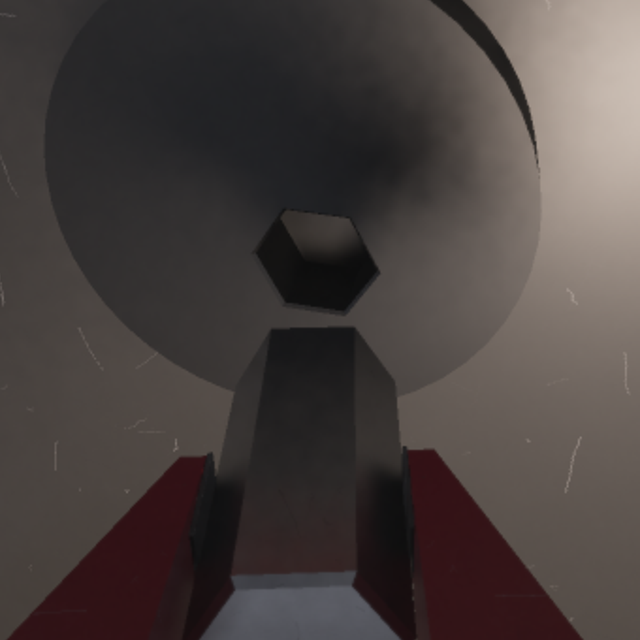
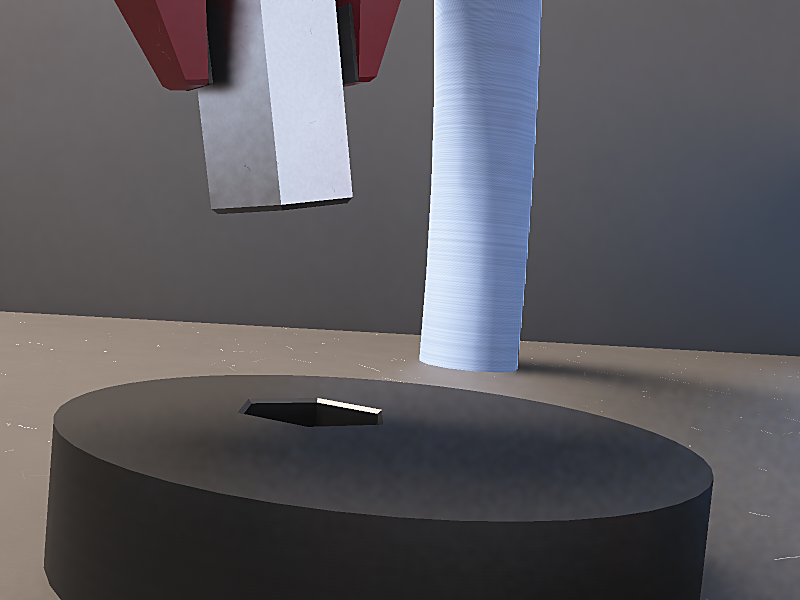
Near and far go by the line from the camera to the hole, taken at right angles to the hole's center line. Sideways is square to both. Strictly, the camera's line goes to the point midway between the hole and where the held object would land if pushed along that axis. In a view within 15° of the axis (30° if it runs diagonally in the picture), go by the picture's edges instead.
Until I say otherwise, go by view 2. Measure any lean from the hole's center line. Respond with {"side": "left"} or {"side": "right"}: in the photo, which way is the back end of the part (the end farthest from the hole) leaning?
{"side": "left"}
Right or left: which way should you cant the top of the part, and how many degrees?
Right, 10 degrees
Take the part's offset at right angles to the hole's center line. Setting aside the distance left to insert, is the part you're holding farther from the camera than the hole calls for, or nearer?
Nearer
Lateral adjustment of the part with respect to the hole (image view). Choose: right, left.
Right
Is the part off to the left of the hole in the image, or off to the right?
It's off to the left.
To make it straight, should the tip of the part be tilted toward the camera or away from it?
The tip should be tilted 5° toward the camera.
